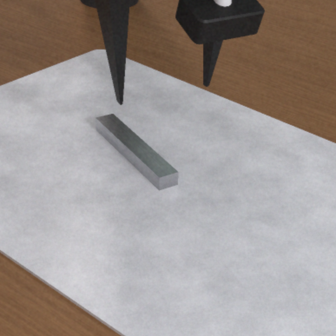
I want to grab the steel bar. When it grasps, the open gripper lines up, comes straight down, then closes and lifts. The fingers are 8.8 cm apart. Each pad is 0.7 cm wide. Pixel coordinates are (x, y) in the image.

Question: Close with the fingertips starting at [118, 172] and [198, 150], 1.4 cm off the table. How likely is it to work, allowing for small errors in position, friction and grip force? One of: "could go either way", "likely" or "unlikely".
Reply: could go either way
